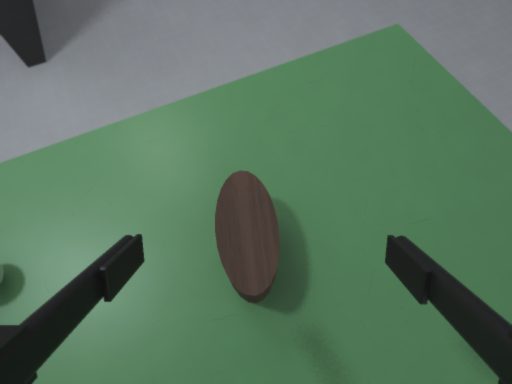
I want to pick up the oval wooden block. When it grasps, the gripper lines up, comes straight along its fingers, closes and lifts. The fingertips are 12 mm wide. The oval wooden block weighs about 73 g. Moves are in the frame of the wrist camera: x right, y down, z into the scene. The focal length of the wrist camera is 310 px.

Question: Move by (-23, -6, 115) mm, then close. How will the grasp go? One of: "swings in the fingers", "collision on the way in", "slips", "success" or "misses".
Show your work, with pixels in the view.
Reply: Open fingertips: (167, 212) and (291, 213)
Their height above the table: 25 mm
Way in: clear.
The fingers overlap it by 22 mm from their tips.
Width at the pads: 44 mm
Once gripped, the pads press on it head-on.
Weight: about 73 g
Center of mass: (247, 235)
The pads can hold that.
Answer: success

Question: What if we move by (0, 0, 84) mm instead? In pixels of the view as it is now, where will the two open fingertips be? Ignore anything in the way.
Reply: (189, 225) and (332, 225)
